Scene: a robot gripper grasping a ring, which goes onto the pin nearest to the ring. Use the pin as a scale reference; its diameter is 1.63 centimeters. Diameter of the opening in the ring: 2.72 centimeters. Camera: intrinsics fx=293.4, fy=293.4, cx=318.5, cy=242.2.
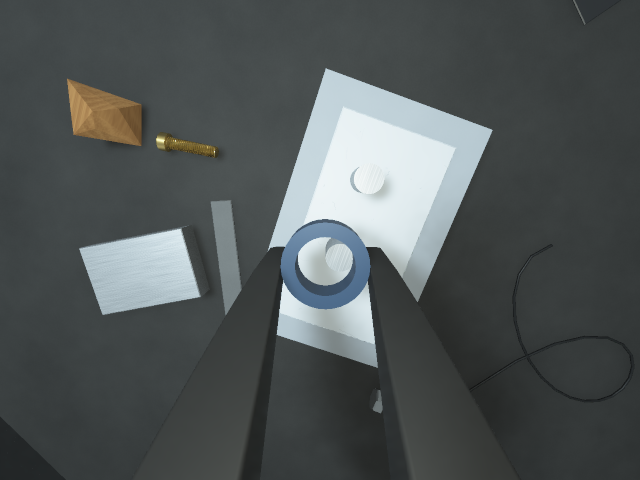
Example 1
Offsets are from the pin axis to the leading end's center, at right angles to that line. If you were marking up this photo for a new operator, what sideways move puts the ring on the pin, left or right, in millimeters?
Right, 8 mm
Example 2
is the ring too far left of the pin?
yes
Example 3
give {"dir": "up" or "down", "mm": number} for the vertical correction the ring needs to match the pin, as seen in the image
{"dir": "down", "mm": 4}
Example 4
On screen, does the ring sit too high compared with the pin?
Yes
